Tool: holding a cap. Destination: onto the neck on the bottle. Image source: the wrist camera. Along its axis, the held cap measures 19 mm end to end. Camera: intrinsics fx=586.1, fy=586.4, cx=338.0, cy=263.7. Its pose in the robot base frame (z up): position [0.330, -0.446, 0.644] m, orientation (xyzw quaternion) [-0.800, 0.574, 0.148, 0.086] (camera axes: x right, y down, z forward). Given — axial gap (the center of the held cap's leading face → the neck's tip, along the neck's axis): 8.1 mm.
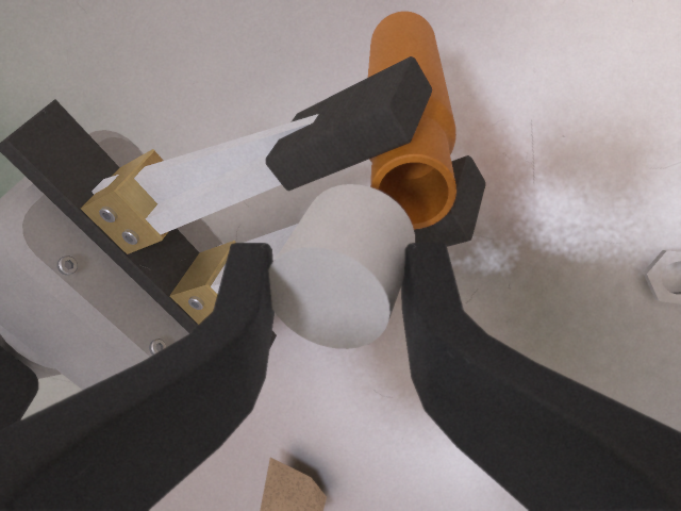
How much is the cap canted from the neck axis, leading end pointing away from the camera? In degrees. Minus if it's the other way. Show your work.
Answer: Leading end at [359, 233]
10 mm back along its center line: [343, 266]
If it were straight, that would be at [357, 266]
The difference has a component of 0.8 px away from the camera
At about 4.84 px/mm, that's 0.8 / 4.84 = 0.2 mm
Its tail end leans asin(0.2 / 10) = 1° that way, so its leading end points towards the camera
=> -1
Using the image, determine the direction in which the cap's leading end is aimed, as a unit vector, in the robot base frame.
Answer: [0.54, 0.15, -0.83]
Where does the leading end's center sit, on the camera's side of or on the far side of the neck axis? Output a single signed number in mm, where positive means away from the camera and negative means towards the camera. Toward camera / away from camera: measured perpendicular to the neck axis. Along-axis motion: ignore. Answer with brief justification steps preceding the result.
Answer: Leading end at [359, 233], neck at [412, 194]
Gap along the axis ≈ 8.1 mm
Pushed straight on, it lands at [361, 210]
Its miss has a component of 15.7 px away from the camera
Scale that way ≈ 4.61 px/mm
Offset = 15.7 / 4.61 = 3.4 mm
=> 3.4
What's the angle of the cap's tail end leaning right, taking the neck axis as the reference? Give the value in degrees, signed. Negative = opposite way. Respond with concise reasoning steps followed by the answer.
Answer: Leading end at [359, 233]
10 mm back along its center line: [343, 266]
If it were straight, that would be at [357, 266]
The difference has a component of 14.0 px left
At about 5.99 px/mm, that's 14.0 / 5.99 = 2.3 mm
Its tail end leans asin(2.3 / 10) = 13° that way, so its leading end points right
=> -13
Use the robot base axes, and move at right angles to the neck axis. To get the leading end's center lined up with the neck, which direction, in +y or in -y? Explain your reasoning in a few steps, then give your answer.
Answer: Move right ≈ 9.7 mm, along [0.30, -0.92, -0.26]
Move away from the camera ≈ -3.4 mm, along [-0.83, -0.12, -0.54]
y: 9.7 × -0.92 + -3.4 × -0.12 = -8.5 mm
=> -y
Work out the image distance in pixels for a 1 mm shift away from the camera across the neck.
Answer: 4.7
